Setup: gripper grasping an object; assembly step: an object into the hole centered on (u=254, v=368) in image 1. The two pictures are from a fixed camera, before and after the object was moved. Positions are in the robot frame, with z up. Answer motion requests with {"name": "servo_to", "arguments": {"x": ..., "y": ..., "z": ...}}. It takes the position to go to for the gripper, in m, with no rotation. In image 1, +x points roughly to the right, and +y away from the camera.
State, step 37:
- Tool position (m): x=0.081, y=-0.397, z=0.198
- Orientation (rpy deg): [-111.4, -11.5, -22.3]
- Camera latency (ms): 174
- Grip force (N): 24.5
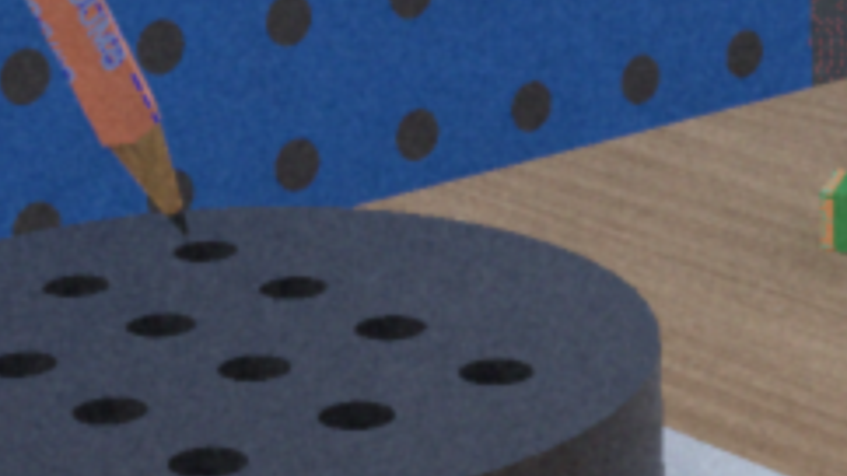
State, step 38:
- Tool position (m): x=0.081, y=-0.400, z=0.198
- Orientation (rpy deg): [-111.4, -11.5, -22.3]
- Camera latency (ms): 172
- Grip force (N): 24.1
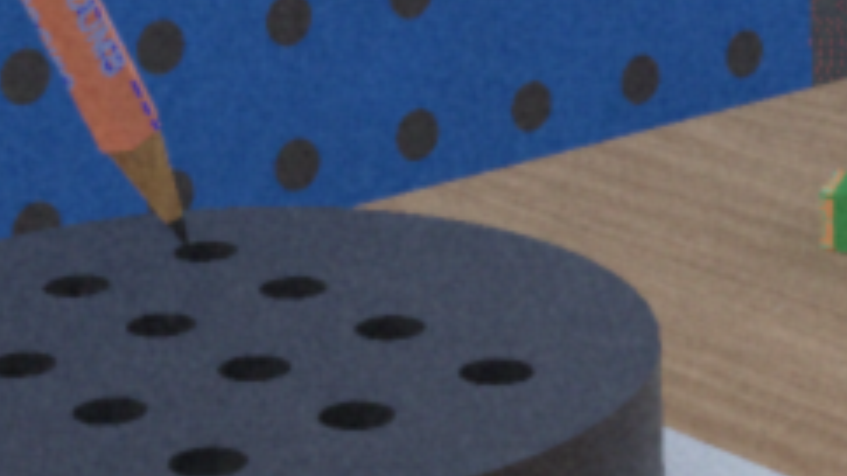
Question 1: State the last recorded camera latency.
172 ms

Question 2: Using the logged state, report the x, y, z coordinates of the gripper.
x=0.081, y=-0.400, z=0.198

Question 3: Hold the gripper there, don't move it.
{"name": "servo_to", "arguments": {"x": 0.081, "y": -0.400, "z": 0.198}}
